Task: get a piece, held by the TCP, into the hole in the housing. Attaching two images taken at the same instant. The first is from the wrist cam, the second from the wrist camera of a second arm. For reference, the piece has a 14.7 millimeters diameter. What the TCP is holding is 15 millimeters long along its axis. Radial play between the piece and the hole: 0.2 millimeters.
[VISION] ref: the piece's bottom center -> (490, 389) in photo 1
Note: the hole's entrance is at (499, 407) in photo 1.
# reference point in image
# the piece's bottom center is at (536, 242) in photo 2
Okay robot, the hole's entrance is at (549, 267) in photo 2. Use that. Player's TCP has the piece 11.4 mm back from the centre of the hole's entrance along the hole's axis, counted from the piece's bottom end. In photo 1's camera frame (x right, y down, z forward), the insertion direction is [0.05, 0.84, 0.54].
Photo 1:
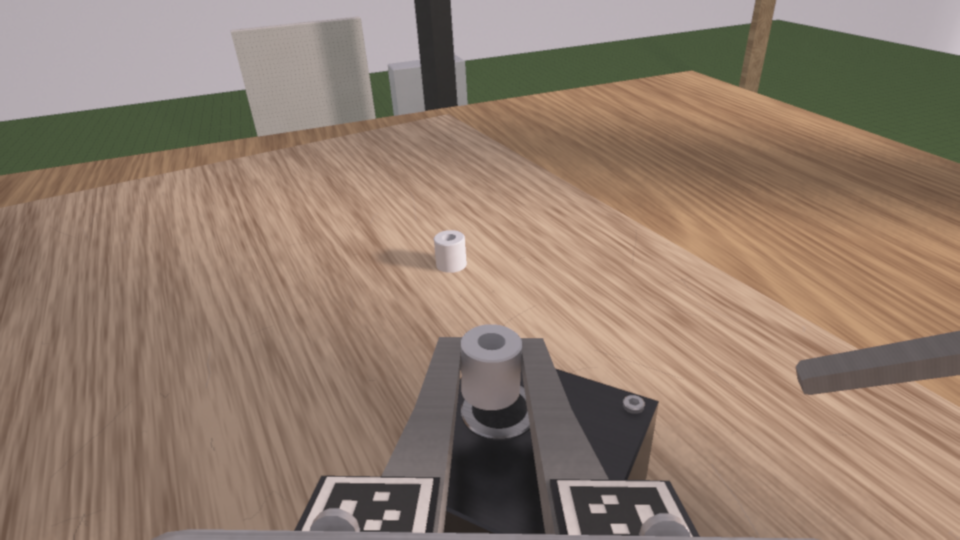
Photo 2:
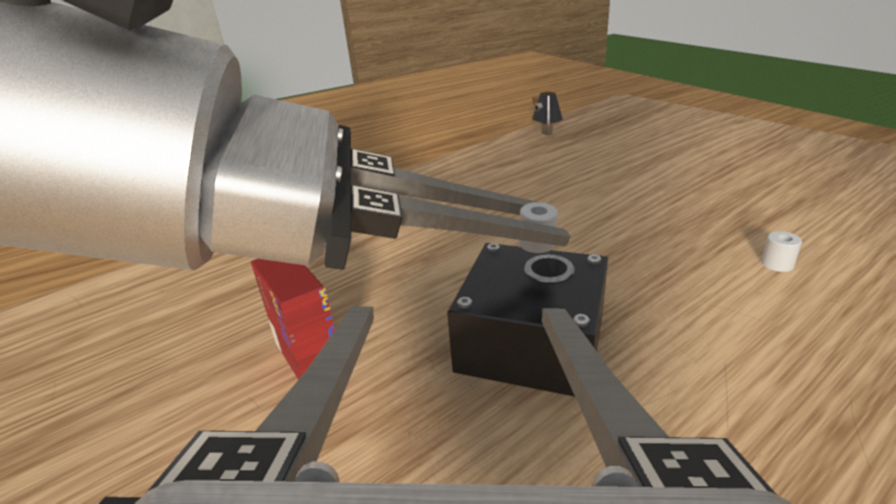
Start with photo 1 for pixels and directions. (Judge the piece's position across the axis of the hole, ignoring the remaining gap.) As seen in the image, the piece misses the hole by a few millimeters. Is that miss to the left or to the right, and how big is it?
To the left, 2.1 mm
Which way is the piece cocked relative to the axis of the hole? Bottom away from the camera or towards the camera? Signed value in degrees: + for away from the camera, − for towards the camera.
-1
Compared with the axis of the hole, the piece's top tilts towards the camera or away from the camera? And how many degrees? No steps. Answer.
Away, 1°
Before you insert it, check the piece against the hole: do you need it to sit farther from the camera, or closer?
Farther
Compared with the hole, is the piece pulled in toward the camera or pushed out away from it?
Pulled in
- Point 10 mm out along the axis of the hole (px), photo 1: (498, 379)
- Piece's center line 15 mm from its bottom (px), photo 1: (491, 341)
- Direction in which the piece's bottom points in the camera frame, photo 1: [-0.01, 0.85, 0.52]
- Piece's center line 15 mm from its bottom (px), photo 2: (538, 210)
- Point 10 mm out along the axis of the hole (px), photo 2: (549, 246)
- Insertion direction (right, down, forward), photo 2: [0.07, 0.85, 0.52]
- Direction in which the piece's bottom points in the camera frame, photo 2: [0.04, 0.83, 0.56]
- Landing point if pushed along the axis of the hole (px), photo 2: (536, 266)
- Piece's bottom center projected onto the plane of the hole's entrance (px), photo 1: (492, 421)
